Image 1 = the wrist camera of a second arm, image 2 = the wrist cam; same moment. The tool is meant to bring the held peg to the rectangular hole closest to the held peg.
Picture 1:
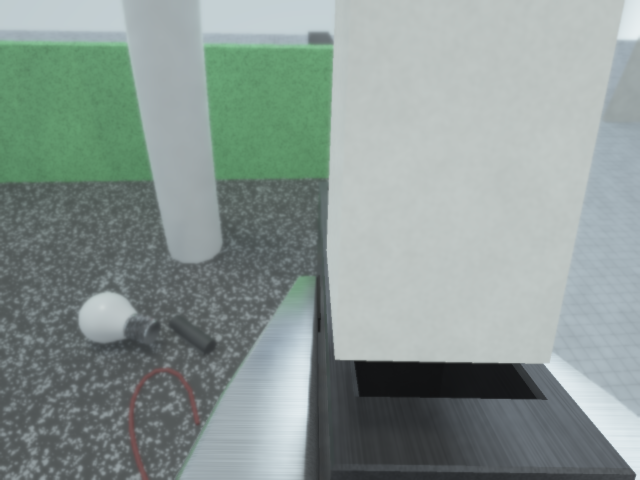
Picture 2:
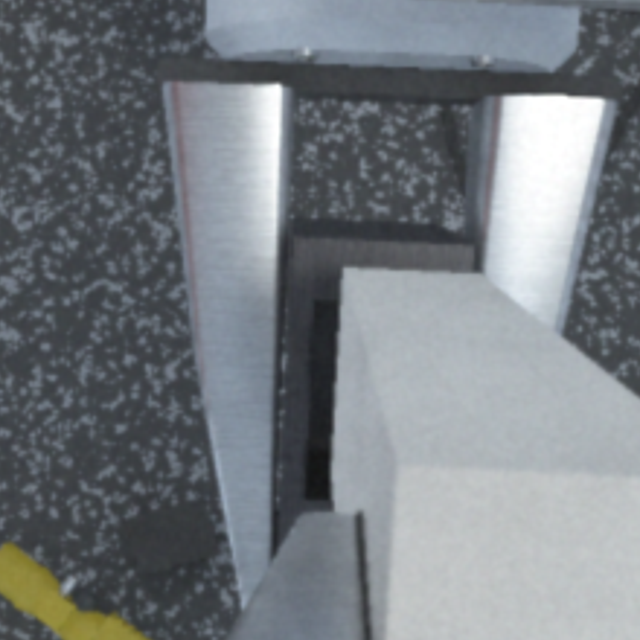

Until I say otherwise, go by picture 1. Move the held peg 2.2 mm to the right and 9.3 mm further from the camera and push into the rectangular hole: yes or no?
Yes. It's already straight, so go ahead.
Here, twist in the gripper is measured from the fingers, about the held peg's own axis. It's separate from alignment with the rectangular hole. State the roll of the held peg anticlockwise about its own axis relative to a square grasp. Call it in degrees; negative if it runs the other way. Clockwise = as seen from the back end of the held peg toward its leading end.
0
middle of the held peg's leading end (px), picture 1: [408, 292]
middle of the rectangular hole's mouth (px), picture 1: [418, 324]
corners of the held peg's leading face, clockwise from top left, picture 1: [326, 250], [451, 253], [549, 363], [335, 359]
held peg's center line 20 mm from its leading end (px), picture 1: [420, 169]
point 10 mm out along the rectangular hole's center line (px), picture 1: [423, 275]
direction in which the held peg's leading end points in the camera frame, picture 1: [-0.03, 0.96, 0.29]
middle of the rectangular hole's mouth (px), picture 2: [375, 406]
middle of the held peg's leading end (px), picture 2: [405, 375]
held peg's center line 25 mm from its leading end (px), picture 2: [416, 402]
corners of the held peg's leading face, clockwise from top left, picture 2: [343, 267], [481, 274], [465, 479], [331, 472]
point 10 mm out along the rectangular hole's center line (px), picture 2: [378, 416]
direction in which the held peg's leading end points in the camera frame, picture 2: [0.04, -0.19, 0.98]
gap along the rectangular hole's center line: 10.7 mm
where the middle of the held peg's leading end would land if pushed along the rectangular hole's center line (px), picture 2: [401, 366]
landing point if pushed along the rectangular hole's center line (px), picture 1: [403, 349]
